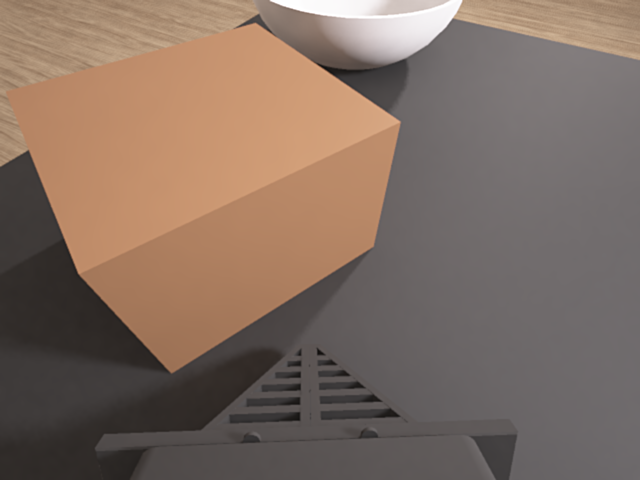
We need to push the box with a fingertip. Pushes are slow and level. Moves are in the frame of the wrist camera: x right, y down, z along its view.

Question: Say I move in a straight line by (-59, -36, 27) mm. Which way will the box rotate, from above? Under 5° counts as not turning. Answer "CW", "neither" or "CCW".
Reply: CW
